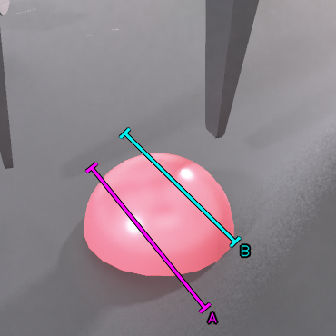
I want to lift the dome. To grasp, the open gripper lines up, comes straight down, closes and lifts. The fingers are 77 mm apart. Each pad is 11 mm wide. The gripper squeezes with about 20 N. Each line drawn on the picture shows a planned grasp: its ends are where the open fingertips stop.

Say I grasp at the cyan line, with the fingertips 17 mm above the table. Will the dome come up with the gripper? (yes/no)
no
